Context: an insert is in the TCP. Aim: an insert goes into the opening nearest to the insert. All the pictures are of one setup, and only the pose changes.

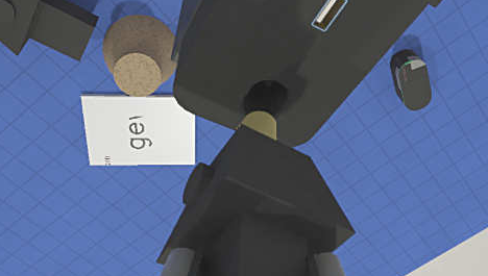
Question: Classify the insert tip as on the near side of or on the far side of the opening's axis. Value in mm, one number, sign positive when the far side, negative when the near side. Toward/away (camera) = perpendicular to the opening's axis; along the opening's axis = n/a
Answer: 2.2
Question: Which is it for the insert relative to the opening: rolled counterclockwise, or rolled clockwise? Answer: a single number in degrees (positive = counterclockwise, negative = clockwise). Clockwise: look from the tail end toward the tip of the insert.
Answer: -4
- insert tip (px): x=255, y=128
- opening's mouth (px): x=264, y=101
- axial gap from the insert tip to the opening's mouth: 11.7 mm

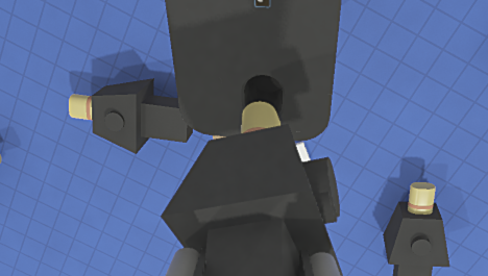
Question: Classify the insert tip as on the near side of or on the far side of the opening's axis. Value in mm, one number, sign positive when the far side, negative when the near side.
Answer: -1.9
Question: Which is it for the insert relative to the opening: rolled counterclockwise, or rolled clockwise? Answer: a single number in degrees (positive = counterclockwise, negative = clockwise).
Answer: 16
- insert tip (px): x=261, y=119
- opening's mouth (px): x=263, y=99
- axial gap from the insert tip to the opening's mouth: 14.8 mm
